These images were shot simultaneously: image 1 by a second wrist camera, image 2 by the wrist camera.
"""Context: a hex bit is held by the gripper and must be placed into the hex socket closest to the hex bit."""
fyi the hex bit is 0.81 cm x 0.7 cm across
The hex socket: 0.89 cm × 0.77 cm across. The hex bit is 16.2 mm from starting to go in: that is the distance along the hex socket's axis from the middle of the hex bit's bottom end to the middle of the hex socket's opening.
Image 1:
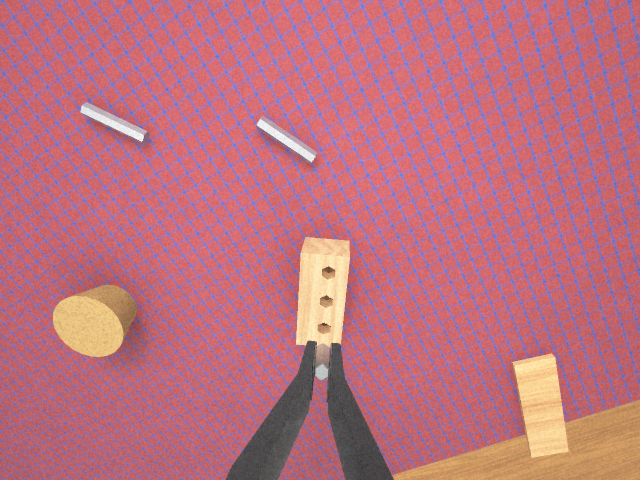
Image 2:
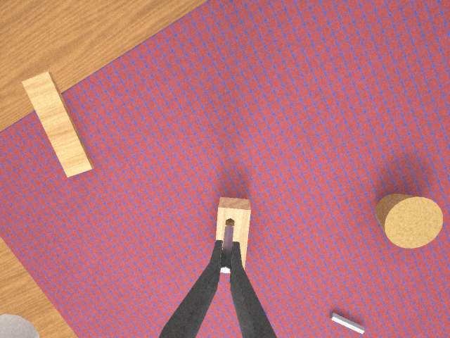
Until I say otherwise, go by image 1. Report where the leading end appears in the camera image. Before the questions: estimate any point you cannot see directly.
(322, 349)
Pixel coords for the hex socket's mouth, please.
(323, 328)
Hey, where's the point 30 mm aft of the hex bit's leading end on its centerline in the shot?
(321, 367)
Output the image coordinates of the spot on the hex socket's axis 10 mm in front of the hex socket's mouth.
(323, 338)
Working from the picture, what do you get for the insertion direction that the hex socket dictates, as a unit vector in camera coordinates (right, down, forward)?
[0.06, -0.35, 0.93]
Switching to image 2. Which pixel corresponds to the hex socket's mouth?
(230, 222)
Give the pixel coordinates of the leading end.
(229, 228)
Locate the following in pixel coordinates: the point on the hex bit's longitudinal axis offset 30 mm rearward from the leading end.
(226, 260)
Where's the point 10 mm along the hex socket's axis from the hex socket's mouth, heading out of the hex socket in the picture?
(229, 228)
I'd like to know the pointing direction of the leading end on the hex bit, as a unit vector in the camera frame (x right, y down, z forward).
[0.09, -0.57, 0.82]
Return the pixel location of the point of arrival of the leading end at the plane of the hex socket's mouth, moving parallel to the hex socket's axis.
(229, 219)
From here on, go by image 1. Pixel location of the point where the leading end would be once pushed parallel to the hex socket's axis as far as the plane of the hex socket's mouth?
(324, 333)
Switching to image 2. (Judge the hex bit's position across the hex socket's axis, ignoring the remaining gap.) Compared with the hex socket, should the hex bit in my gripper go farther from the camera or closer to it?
It should go farther from the camera.
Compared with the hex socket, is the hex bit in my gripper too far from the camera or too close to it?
It's too close to the camera.
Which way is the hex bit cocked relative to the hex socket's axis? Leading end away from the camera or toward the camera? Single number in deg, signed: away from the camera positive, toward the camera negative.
-22
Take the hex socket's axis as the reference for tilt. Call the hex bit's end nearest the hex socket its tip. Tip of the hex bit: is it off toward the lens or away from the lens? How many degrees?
Toward the lens, 22°
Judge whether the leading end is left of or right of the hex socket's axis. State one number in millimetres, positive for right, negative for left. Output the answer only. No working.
-0.3
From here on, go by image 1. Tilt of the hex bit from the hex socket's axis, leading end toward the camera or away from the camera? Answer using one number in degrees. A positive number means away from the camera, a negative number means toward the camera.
22
